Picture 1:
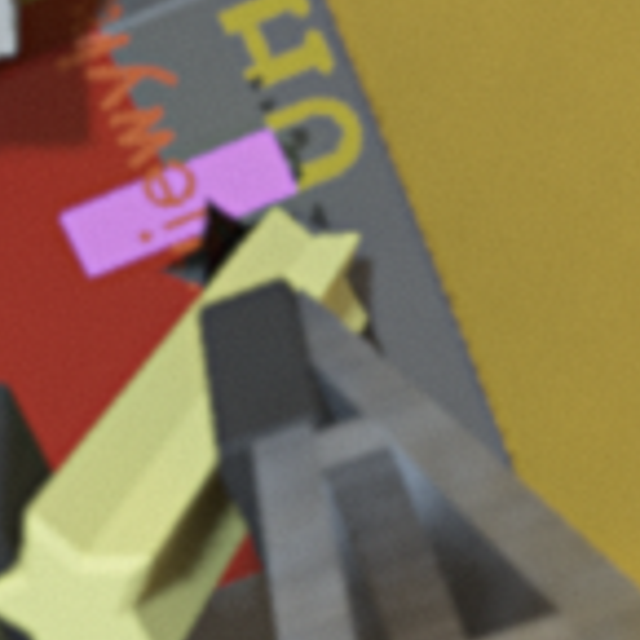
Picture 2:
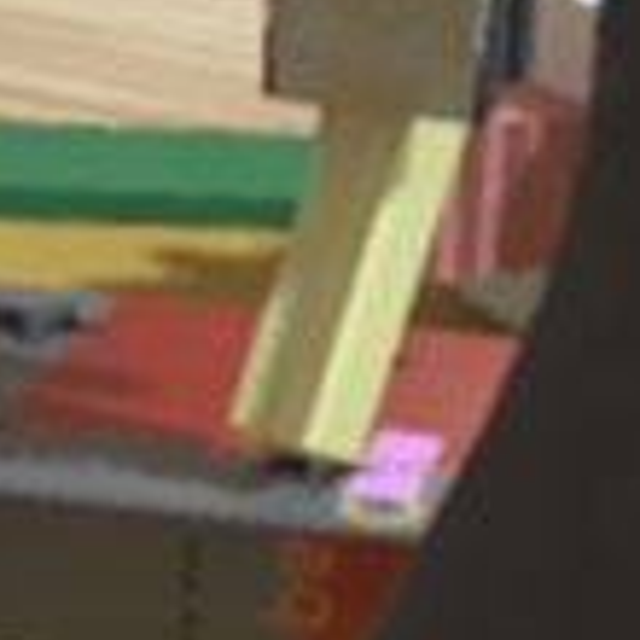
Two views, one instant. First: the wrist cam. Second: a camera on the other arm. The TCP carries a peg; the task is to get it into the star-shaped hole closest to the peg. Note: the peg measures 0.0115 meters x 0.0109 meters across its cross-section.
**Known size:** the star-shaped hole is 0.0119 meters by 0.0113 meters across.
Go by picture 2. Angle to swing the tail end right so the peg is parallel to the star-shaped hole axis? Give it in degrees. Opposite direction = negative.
-15
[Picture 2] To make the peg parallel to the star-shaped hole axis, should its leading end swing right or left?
right
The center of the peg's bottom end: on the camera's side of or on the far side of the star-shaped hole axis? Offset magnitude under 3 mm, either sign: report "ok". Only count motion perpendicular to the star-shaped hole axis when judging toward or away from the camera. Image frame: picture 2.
camera's side
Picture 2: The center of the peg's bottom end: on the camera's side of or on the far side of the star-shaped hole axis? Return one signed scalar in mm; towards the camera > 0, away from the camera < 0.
4.7
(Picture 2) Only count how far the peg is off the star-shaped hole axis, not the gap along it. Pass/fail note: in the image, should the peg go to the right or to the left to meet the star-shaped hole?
To the right
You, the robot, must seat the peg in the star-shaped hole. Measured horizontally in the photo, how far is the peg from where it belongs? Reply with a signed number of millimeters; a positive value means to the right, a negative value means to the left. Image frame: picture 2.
-2.3 mm
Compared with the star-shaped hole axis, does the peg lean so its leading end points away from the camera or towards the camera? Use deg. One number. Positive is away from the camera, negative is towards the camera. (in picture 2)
-15
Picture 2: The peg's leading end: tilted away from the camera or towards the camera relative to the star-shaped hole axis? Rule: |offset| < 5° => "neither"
towards
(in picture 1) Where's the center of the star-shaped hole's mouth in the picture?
[237, 264]
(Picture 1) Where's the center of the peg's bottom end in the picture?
[305, 272]
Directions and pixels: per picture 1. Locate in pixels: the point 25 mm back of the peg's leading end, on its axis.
[217, 399]
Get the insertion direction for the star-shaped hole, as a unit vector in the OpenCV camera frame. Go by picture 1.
[0.00, -0.48, 0.87]
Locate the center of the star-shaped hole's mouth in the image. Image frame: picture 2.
[313, 464]
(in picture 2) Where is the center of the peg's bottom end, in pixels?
[288, 446]
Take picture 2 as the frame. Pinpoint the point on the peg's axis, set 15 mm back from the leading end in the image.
[342, 279]
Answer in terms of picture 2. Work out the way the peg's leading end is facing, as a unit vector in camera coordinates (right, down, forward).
[-0.32, 0.94, 0.13]
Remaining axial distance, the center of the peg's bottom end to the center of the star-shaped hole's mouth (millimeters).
3.0 mm
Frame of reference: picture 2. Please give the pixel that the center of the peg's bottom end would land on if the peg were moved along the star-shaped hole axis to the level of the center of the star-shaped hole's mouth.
[286, 479]
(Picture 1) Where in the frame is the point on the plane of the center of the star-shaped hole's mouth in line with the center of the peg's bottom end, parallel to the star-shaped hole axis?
[301, 256]
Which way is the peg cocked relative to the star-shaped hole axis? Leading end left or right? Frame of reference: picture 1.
right
